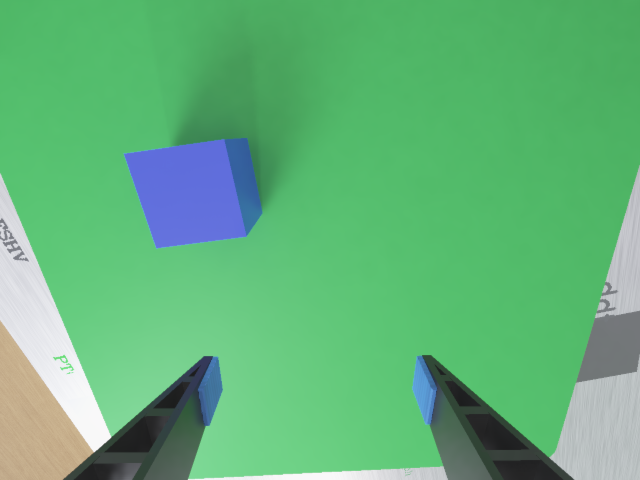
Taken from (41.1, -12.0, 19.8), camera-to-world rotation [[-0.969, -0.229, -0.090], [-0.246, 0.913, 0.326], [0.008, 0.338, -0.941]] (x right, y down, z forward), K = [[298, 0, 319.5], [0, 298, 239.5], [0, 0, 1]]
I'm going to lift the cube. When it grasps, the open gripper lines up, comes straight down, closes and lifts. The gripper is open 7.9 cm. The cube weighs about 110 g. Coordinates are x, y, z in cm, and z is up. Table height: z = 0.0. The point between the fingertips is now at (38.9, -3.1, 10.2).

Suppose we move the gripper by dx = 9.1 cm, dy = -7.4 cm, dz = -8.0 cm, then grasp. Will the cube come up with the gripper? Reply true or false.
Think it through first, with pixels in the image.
Open fingertips: (119, 128) and (262, 129)
Their height above the table: 2.2 cm
Way in: clear.
The fingers overlap it by 2.7 cm from their tips.
They meet a corner or a slope.
That's too steep for friction to hold.
Answer: false

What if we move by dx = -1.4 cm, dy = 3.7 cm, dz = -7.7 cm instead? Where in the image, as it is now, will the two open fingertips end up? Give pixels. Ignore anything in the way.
(268, 334) and (381, 333)

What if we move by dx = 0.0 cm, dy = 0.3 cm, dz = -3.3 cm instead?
(239, 328) and (392, 328)

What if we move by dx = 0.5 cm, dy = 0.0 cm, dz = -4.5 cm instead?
(236, 309) and (380, 308)

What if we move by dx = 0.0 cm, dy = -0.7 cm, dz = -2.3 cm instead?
(238, 324) and (404, 323)
